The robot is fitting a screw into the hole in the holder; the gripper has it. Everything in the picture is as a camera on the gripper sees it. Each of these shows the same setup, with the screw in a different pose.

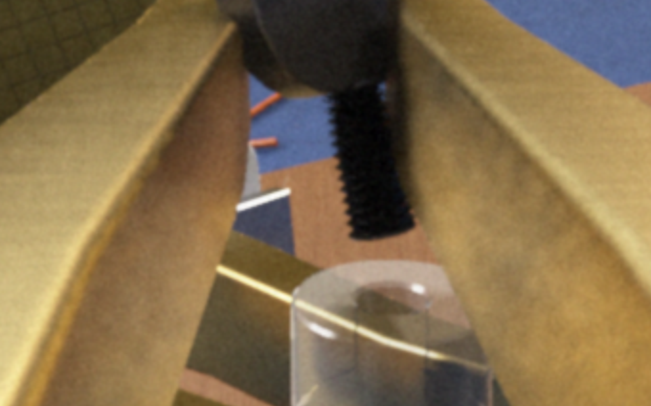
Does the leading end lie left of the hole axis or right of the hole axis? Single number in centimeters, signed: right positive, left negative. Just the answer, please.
-0.1
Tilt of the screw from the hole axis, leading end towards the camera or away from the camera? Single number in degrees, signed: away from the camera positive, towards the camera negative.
-9
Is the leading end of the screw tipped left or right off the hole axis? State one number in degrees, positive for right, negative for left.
12
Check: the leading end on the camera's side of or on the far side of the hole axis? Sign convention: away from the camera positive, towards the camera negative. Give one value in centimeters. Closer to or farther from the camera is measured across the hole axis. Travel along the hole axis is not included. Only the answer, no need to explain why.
-0.1
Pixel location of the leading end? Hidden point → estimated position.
(383, 232)

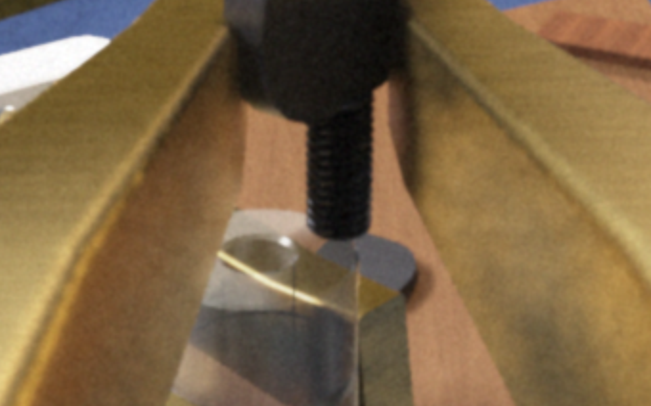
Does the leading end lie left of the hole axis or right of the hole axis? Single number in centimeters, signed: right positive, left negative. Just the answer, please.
0.9
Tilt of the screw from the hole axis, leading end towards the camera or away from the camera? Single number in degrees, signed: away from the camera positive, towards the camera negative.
4
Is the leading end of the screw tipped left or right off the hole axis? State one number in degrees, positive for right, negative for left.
0
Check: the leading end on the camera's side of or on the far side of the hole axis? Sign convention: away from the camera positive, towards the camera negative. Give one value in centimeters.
0.5
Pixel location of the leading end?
(339, 224)

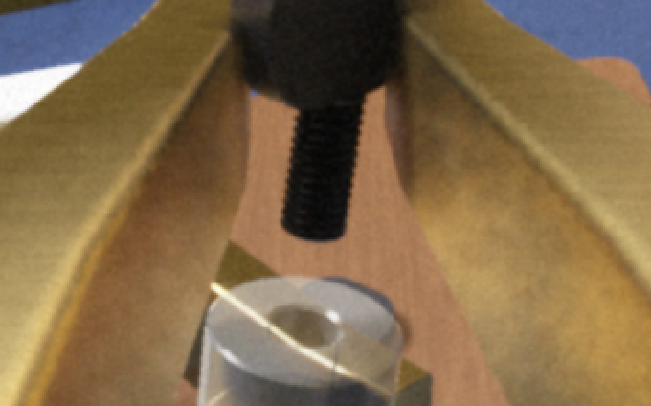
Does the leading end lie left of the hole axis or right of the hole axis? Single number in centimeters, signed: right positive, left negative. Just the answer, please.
0.0
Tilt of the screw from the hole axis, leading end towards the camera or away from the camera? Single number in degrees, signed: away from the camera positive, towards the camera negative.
0
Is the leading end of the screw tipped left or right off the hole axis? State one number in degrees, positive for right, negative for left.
-1
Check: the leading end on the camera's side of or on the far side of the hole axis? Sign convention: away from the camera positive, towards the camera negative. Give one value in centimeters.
0.4
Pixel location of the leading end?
(313, 228)

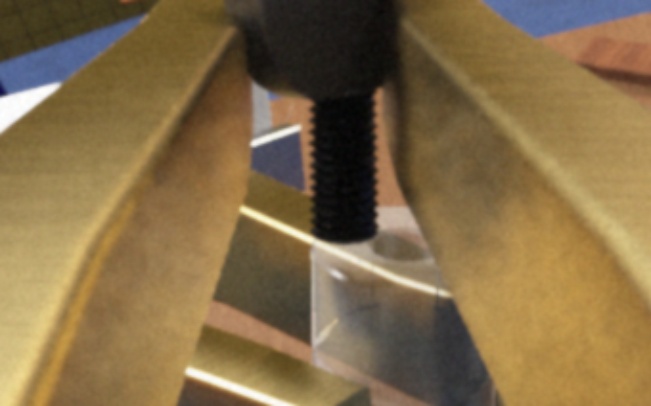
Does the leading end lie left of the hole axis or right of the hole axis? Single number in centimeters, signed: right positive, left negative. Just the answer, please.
-0.7
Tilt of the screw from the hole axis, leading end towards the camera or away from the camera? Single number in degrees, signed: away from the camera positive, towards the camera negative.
-8
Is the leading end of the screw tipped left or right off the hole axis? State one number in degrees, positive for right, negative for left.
1
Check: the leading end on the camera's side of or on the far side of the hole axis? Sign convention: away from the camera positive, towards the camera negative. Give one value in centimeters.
-0.8
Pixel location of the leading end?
(344, 235)

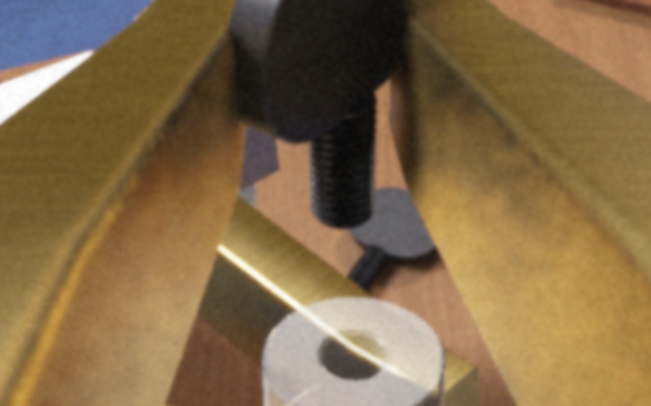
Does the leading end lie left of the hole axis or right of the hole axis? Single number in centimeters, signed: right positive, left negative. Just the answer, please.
-0.1
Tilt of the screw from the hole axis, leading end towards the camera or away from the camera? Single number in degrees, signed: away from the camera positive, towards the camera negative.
8
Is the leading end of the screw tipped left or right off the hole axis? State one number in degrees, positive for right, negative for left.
0
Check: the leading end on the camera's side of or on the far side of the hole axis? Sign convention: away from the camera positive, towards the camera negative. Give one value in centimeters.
0.5
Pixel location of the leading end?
(342, 209)

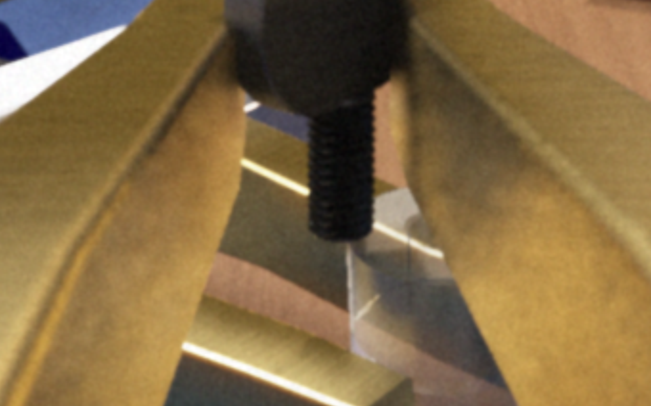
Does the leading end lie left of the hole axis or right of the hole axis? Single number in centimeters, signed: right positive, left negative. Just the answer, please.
-1.2
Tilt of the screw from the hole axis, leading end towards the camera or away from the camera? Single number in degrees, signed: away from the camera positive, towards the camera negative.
-3
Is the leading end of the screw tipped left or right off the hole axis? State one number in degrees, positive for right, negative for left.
-2
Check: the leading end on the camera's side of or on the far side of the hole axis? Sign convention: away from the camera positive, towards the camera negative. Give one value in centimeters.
-0.3
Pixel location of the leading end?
(341, 228)
